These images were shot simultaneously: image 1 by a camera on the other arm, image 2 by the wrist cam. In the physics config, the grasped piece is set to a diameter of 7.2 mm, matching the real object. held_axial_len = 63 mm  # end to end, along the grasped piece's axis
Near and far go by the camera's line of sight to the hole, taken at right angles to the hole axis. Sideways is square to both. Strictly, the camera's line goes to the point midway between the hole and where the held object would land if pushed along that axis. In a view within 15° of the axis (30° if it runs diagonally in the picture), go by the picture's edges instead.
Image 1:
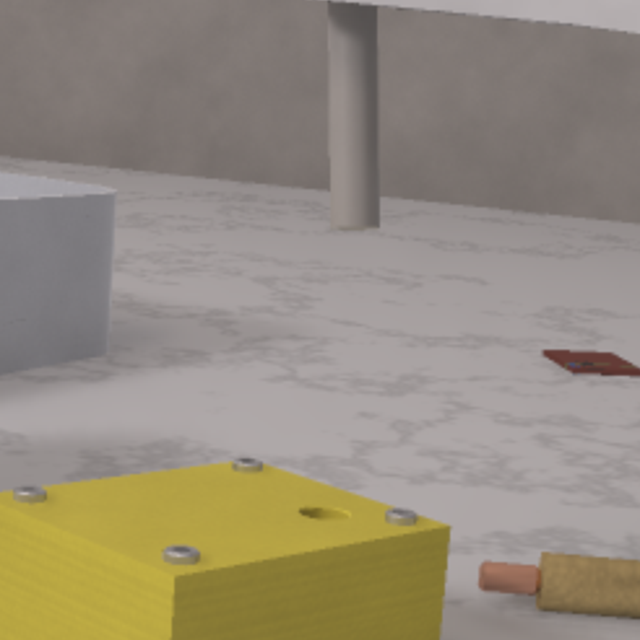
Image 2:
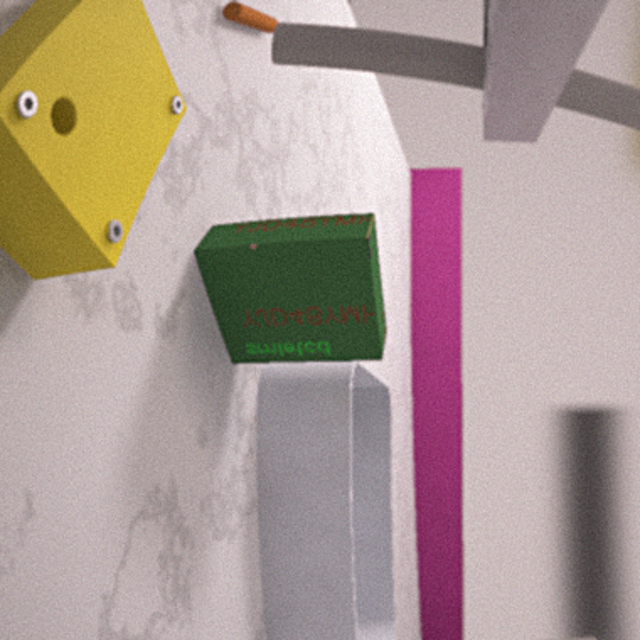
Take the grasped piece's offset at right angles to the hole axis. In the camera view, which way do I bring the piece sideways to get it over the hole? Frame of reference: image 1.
To the left
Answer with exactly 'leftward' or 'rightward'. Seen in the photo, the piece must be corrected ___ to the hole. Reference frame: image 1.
leftward
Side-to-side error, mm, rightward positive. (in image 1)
1.1 mm
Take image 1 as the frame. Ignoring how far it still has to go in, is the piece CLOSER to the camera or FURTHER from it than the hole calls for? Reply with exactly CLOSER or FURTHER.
CLOSER
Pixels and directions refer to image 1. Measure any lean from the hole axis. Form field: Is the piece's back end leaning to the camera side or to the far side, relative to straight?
The back end leans 10° to the far side.
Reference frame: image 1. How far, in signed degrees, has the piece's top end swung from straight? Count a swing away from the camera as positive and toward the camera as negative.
+10°
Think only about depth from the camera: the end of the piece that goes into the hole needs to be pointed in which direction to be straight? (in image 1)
Away from the camera
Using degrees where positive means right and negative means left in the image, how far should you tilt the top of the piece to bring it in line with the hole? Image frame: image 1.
5°
